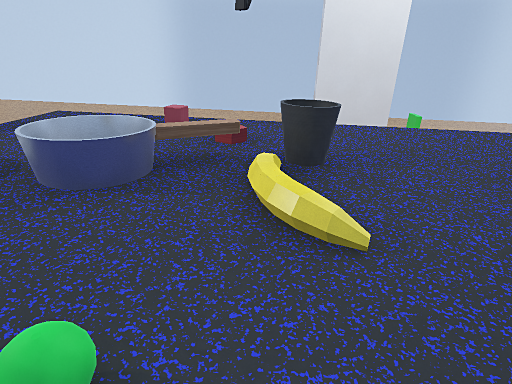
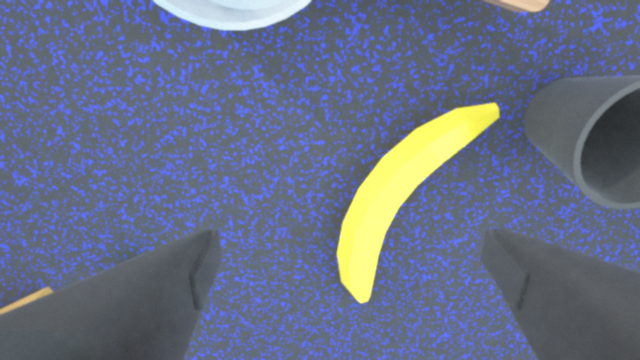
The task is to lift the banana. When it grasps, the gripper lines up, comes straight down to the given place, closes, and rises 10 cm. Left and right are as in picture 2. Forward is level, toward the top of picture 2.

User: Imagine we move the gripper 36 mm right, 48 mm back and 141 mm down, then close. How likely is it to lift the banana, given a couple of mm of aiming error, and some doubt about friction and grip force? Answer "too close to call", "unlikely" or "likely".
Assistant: too close to call
